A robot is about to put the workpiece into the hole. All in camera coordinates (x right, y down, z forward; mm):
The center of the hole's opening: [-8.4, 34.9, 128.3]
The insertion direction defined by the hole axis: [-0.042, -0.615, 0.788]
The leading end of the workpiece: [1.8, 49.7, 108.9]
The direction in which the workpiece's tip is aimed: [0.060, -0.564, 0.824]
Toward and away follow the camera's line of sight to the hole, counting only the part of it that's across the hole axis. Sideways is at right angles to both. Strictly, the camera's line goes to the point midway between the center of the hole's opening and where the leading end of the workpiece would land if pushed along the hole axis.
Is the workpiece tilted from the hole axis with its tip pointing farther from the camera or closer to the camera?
Farther

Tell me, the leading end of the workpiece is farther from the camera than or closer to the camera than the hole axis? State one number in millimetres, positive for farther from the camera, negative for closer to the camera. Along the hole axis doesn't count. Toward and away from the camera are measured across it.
-0.4

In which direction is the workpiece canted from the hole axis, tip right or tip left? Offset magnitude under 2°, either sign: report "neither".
Right

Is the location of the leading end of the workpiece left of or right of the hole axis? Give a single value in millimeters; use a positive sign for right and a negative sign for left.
9.1
